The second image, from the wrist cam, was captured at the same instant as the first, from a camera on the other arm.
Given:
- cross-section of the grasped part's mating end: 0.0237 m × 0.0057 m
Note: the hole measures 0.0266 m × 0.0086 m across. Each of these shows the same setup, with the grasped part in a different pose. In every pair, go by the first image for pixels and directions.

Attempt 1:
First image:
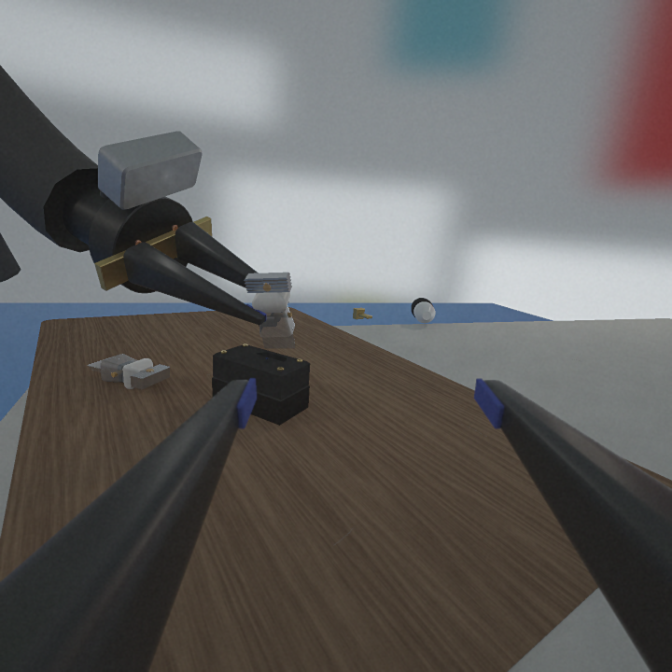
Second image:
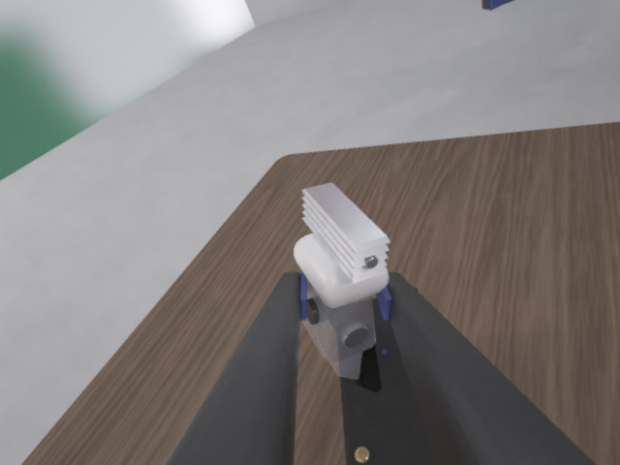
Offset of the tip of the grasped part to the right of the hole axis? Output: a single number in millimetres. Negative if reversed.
+5.3
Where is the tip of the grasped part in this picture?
(280, 346)

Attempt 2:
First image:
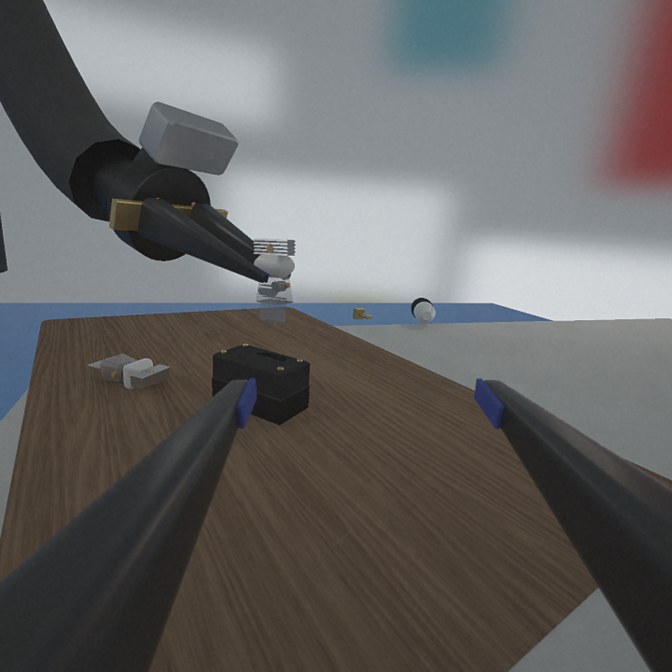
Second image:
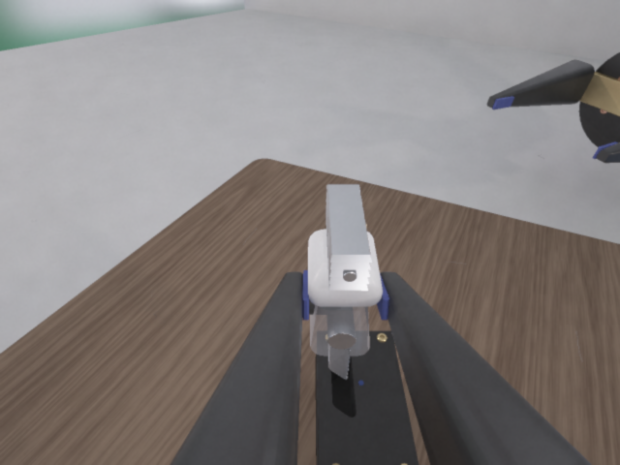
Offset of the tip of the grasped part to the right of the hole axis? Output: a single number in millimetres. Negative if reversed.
+0.6
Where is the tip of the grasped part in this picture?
(275, 321)

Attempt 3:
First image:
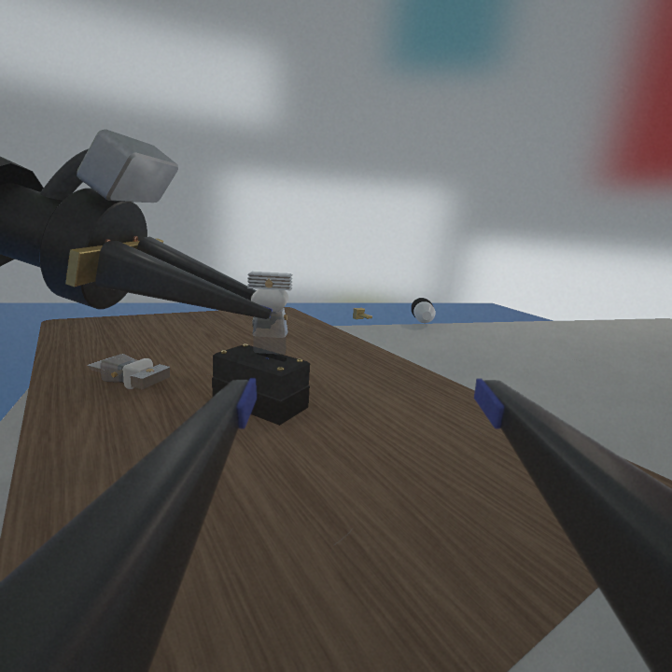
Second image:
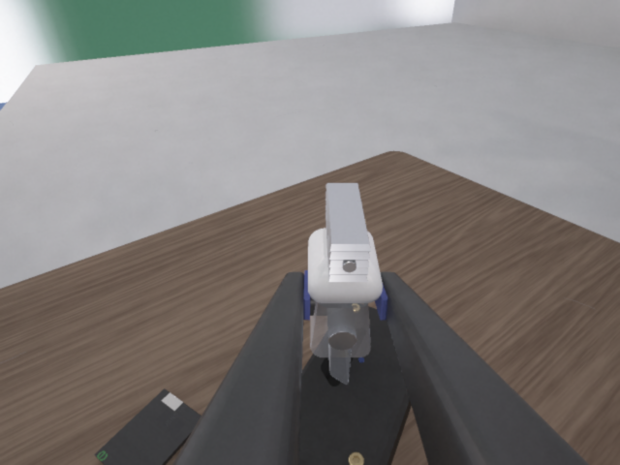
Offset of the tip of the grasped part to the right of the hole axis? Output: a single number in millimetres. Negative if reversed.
-2.0
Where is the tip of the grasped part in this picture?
(270, 352)

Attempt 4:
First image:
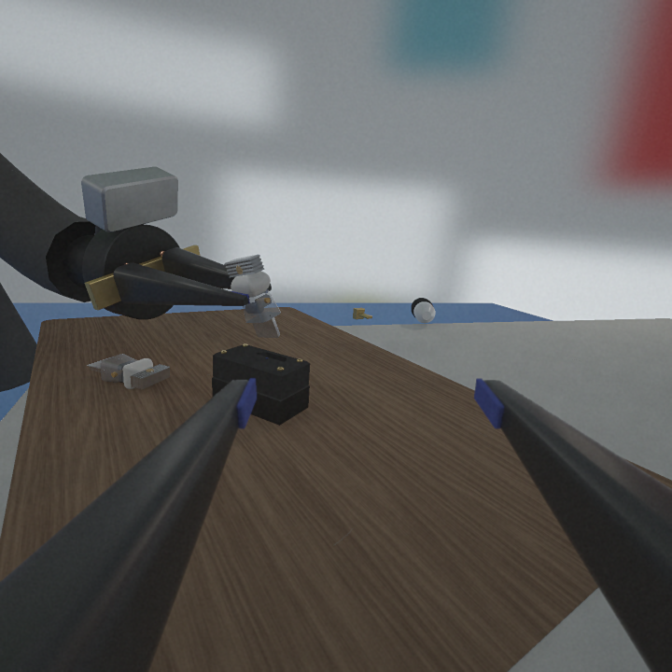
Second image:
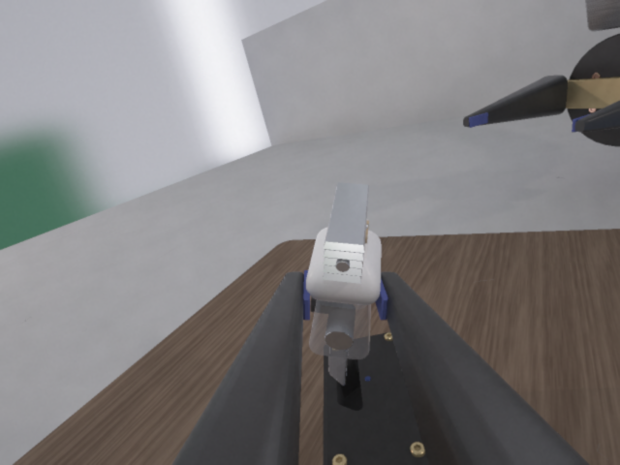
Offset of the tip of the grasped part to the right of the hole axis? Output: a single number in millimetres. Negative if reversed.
-2.3
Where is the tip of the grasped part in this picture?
(270, 336)

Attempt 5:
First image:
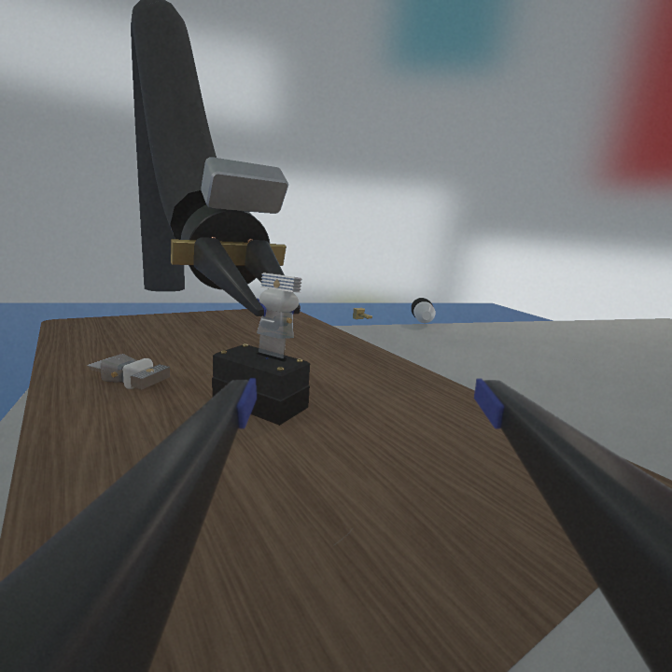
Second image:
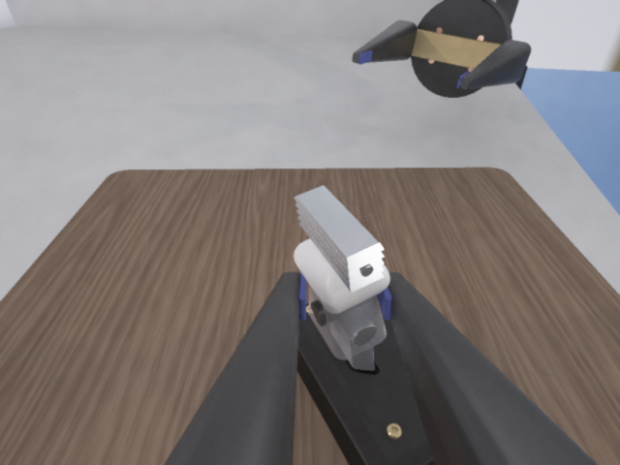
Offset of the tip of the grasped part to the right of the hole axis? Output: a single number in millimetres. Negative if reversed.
-0.1
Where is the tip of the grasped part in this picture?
(272, 354)

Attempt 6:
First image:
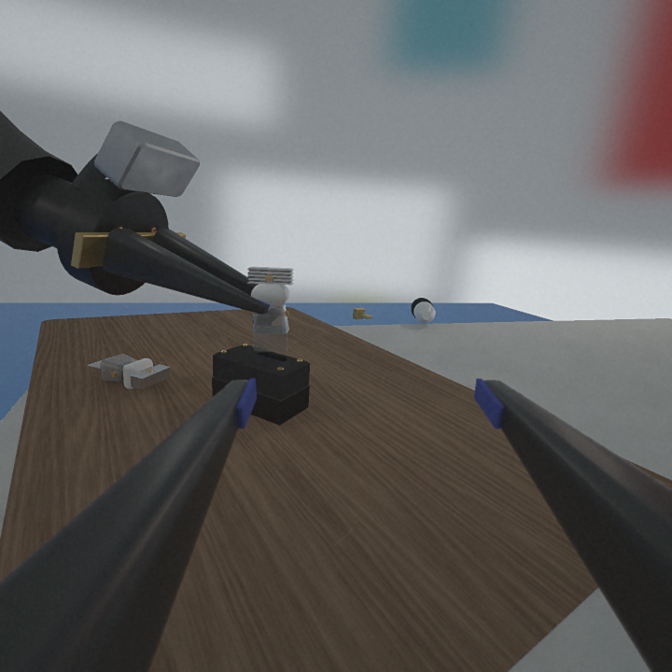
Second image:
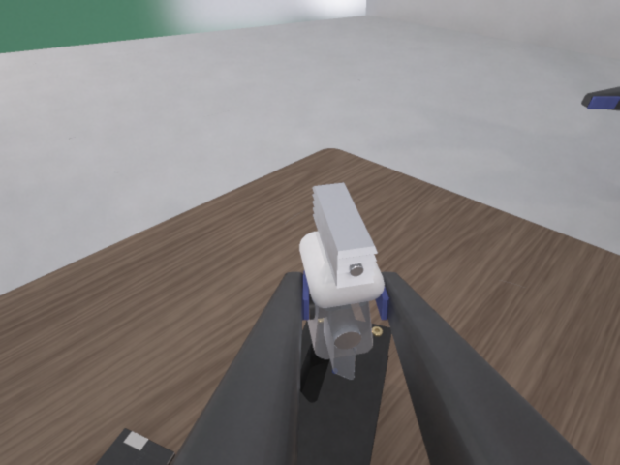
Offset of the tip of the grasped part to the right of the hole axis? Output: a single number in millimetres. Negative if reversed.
-1.5
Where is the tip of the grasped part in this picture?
(271, 350)
